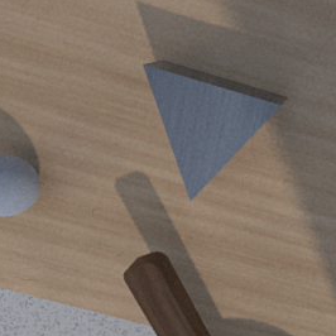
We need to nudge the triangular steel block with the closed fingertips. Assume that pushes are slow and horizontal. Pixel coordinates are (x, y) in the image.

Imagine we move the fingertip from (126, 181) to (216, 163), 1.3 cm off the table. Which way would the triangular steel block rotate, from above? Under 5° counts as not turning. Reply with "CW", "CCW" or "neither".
CCW
